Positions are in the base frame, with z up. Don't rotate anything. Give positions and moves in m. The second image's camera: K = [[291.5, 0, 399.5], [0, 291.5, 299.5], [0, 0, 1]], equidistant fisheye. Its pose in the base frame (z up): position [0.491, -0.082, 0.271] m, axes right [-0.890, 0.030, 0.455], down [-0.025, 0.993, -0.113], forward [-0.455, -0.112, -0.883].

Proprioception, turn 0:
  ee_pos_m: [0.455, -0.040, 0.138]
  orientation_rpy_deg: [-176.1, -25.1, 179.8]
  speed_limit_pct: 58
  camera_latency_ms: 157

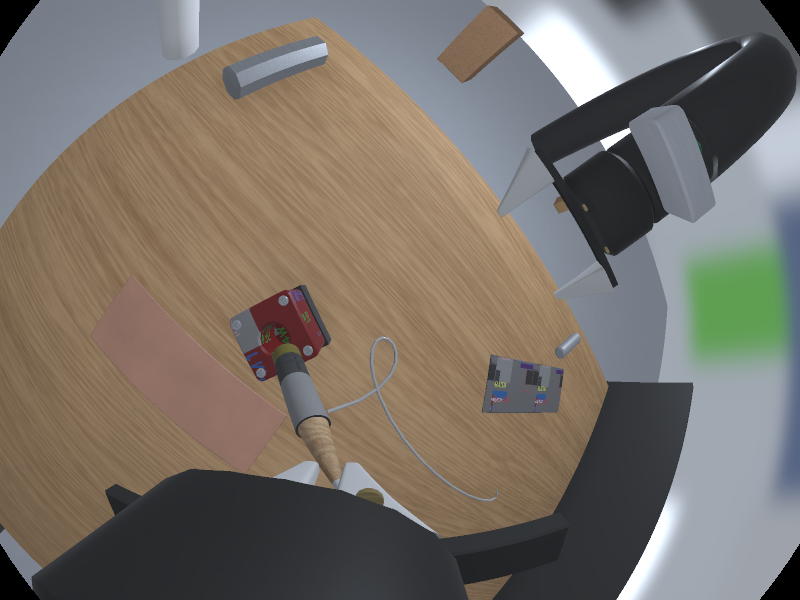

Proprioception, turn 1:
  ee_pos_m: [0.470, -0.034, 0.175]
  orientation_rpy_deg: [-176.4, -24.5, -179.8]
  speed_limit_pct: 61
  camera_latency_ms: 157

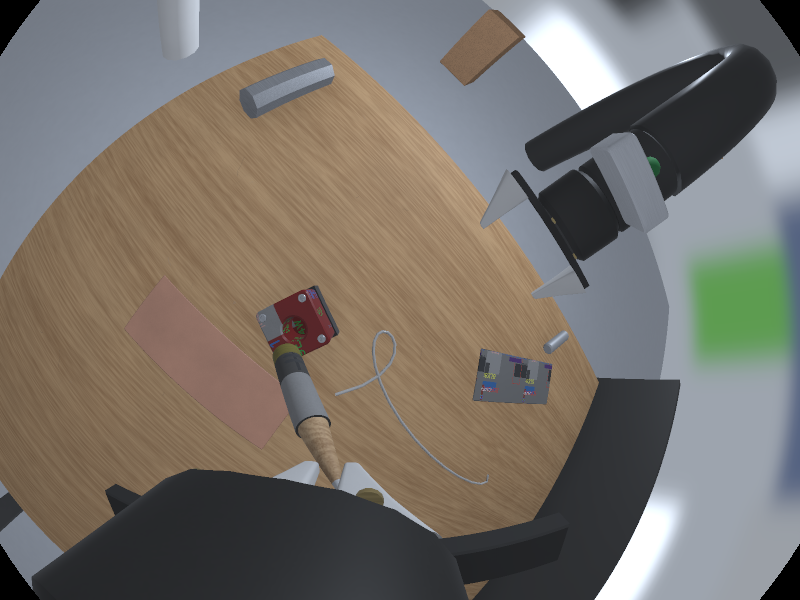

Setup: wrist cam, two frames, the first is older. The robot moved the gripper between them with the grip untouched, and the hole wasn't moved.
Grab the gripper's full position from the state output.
[0.470, -0.034, 0.175]
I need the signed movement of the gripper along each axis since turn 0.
[0.015, 0.006, 0.037]
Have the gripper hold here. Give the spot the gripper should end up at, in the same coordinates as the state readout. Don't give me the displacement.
[0.470, -0.034, 0.175]
